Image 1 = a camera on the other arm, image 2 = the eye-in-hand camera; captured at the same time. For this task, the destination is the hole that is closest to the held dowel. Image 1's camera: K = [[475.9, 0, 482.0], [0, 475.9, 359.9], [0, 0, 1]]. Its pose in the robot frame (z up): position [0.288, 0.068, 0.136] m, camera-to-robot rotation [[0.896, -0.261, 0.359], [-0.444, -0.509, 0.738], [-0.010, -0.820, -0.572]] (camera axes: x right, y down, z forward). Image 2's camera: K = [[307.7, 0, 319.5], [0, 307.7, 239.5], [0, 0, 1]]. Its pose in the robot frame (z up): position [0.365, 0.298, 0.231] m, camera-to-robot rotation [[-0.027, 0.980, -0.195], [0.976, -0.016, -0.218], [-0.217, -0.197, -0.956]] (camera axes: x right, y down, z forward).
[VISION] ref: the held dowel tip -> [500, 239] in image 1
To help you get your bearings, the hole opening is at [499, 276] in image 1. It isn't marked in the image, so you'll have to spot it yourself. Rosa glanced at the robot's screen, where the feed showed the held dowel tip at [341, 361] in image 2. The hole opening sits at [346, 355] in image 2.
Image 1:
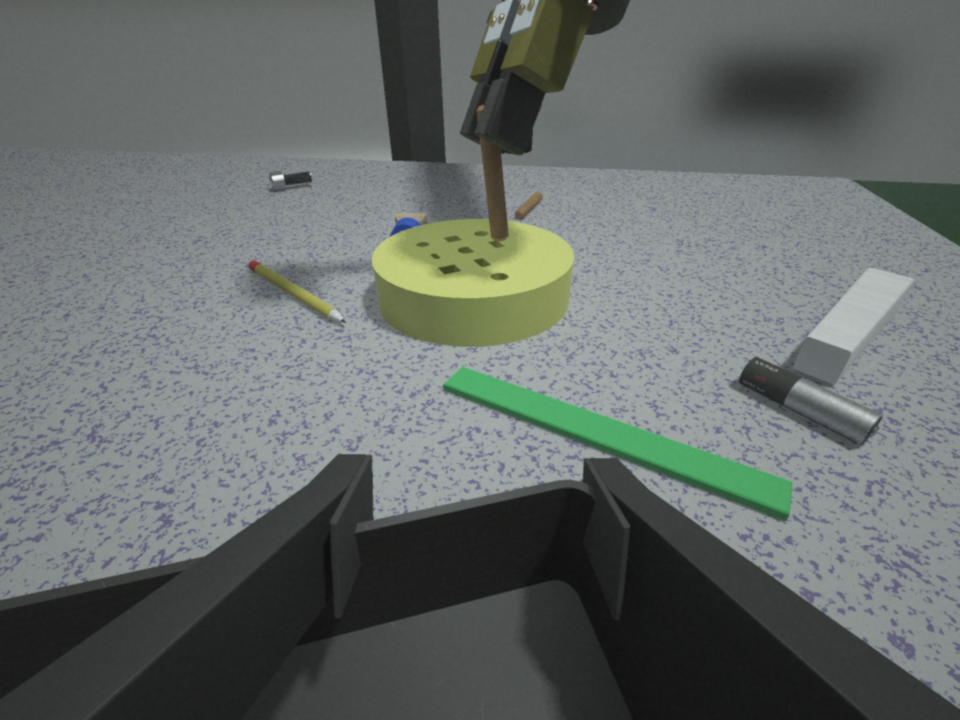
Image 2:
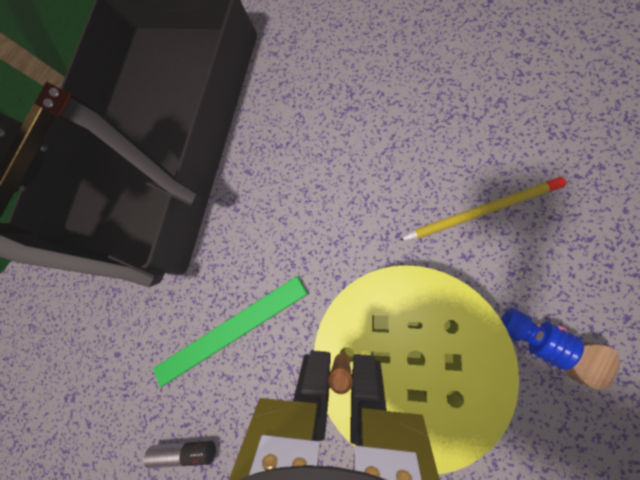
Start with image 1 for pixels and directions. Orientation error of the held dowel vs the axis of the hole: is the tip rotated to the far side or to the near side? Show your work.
If it were straight, the held dowel would be seen about 69° from end-on
It's seen about 75° from end-on
Its back end leans 75 - 69 = 6° to the far side, so its tip points to the near side
Final answer: Near side
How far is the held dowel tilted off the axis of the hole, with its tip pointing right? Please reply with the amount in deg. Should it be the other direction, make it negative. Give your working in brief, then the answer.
Tip at [500, 239]
30 mm back along its center line: [493, 177]
If it were straight, that would be at [500, 177]
The difference has a component of 7.2 px left
At about 2.12 px/mm, that's 7.2 / 2.12 = 3.4 mm
Its back end leans asin(3.4 / 30) = 7° that way, so its tip points right
Final answer: 7
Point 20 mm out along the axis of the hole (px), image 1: [499, 240]
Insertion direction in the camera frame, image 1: [0.01, 0.82, 0.57]
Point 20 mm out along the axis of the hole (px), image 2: [342, 361]
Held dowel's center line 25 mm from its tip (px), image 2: [341, 368]
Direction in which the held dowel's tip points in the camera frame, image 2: [0.08, 0.25, 0.97]
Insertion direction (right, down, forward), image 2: [0.22, 0.20, 0.96]
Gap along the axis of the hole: 20.2 mm
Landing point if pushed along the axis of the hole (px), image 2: [346, 355]
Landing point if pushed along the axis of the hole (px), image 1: [499, 276]
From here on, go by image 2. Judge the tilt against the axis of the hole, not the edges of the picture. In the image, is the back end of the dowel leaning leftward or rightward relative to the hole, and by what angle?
Rightward, 8°
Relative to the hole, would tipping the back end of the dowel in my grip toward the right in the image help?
No
